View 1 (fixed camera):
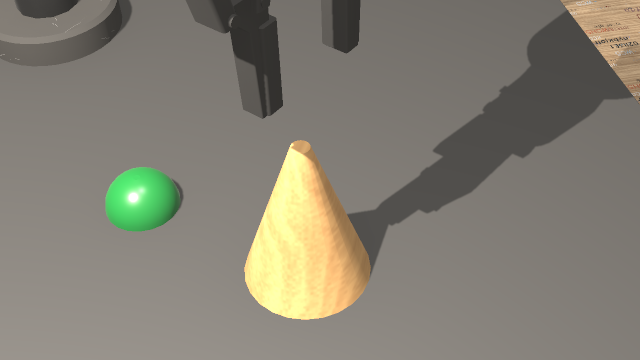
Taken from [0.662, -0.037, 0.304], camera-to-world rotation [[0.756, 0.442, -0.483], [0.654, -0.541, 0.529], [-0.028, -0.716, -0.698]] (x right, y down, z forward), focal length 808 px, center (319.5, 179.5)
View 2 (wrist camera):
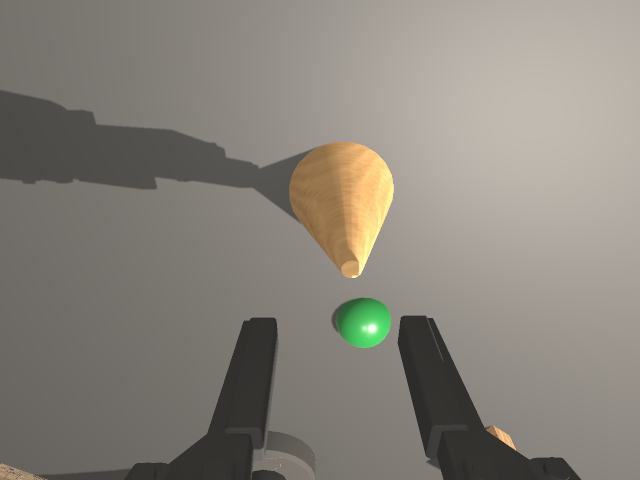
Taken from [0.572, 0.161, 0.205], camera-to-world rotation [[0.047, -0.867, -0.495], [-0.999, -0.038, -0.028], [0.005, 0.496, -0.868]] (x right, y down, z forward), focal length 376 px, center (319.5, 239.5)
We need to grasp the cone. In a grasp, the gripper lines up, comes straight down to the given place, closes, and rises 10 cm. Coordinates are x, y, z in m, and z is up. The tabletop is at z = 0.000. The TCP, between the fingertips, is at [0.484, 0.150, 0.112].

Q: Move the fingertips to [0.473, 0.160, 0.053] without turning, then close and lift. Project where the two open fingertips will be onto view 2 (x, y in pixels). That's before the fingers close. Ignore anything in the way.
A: [267, 262] and [351, 261]

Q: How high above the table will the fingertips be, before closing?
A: 0.053 m

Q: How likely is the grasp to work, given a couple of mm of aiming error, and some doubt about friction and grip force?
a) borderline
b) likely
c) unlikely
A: c

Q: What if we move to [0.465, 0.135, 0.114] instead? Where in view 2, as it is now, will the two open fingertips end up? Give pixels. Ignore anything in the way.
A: [318, 378] and [432, 377]

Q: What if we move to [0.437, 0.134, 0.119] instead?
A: [319, 439] and [425, 438]

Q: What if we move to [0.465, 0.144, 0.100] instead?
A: [295, 346] and [399, 345]

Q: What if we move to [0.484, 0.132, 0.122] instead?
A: [332, 358] and [462, 356]

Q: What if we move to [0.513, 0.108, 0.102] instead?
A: [411, 247] and [537, 245]

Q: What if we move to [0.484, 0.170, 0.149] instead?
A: [179, 436] and [343, 434]

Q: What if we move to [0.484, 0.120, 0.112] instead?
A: [367, 334] and [487, 332]
